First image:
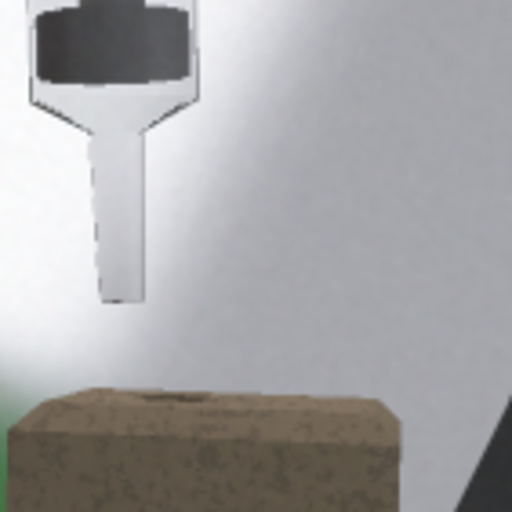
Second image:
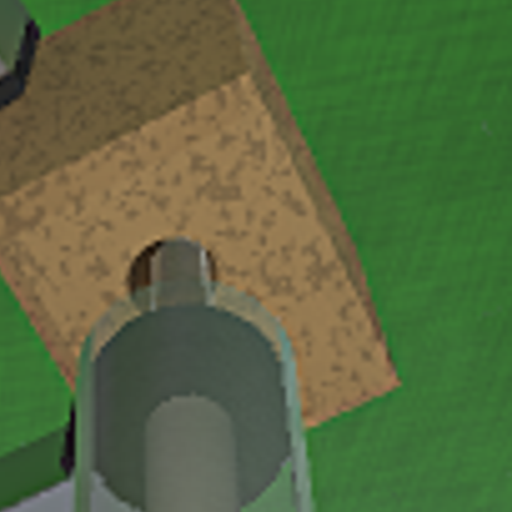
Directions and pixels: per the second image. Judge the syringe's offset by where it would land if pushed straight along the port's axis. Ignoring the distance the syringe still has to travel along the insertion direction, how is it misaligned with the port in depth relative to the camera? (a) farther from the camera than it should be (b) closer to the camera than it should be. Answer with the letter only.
b
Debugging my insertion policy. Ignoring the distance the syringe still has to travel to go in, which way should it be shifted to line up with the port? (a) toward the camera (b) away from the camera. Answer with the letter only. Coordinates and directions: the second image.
b
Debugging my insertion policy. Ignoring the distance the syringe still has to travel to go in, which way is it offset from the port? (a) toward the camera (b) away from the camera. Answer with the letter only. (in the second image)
a
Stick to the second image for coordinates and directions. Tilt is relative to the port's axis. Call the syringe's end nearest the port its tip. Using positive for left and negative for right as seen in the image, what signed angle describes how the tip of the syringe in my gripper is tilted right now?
-4°
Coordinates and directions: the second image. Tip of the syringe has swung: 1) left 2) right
2
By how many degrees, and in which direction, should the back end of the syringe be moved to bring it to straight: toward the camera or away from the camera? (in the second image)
2°, away from the camera
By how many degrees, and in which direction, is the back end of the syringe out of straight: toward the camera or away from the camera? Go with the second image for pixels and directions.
2°, toward the camera
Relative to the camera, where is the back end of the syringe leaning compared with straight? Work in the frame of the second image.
Toward the camera
